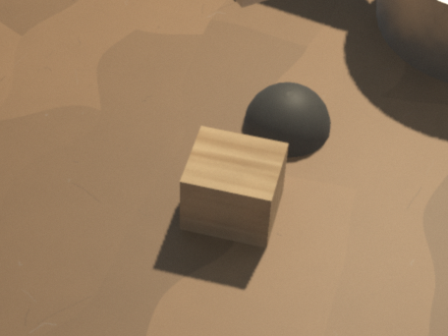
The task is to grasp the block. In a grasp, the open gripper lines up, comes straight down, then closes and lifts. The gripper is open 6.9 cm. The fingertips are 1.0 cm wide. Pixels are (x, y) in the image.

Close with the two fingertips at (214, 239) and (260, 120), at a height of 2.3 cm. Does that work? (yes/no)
yes
